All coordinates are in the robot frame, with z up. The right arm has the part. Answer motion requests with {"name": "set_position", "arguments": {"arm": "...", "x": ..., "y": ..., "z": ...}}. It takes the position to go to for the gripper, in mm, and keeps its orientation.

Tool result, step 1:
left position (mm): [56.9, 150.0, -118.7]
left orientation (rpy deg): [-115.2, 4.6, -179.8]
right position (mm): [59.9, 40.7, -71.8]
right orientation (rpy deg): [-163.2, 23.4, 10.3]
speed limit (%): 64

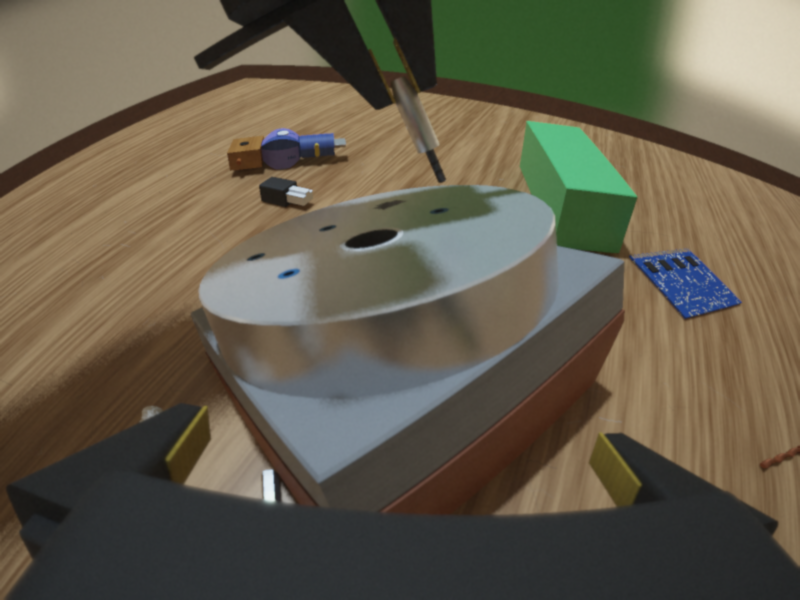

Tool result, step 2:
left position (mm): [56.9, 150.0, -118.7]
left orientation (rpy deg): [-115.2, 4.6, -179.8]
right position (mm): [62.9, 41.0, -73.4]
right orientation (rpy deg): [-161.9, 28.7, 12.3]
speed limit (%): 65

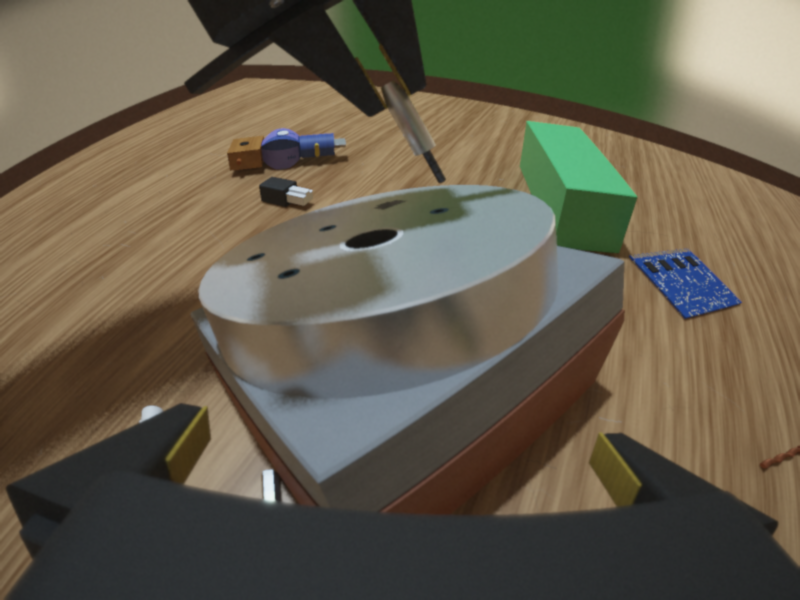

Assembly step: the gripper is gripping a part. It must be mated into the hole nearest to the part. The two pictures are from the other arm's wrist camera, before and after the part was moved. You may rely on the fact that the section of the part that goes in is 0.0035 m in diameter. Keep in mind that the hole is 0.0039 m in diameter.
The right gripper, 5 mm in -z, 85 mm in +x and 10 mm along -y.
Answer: {"name": "set_position", "arguments": {"arm": "right", "x": 147.9, "y": 31.0, "z": -78.4}}
